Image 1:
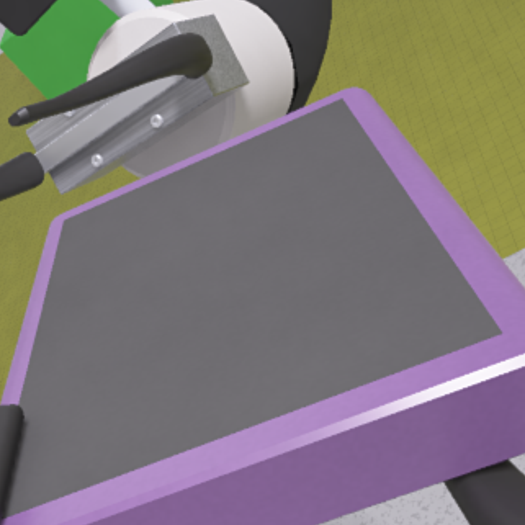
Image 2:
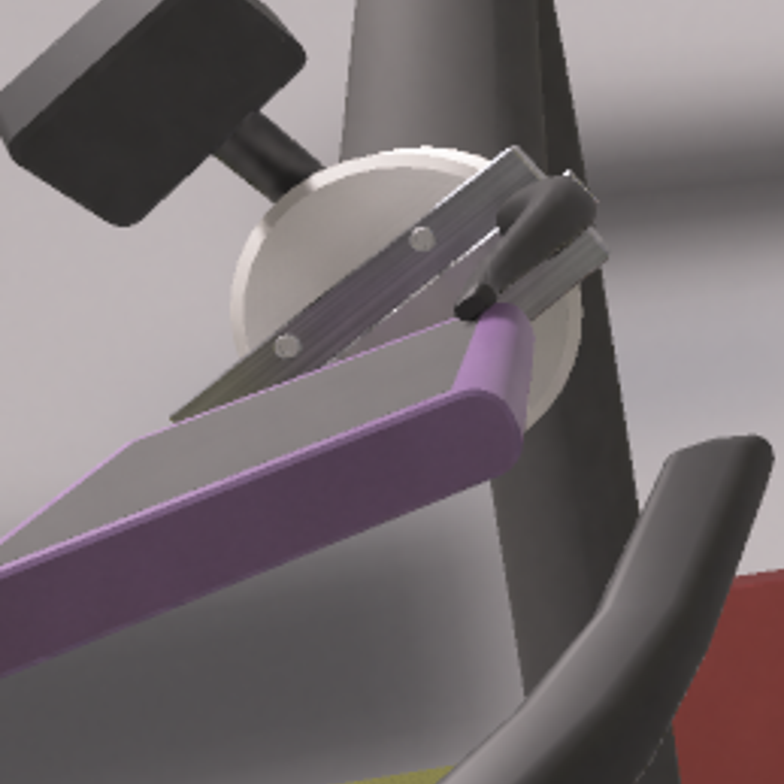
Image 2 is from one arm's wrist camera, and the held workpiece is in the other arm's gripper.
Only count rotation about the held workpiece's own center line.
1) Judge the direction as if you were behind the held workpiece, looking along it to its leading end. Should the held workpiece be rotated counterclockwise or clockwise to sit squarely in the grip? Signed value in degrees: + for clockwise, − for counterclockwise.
18

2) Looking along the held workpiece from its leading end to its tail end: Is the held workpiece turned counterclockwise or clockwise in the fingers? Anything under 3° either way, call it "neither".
clockwise

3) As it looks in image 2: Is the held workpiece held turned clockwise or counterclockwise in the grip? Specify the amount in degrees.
18° clockwise

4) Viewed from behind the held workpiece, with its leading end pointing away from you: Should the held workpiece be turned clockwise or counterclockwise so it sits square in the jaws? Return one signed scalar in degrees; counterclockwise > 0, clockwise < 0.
-18
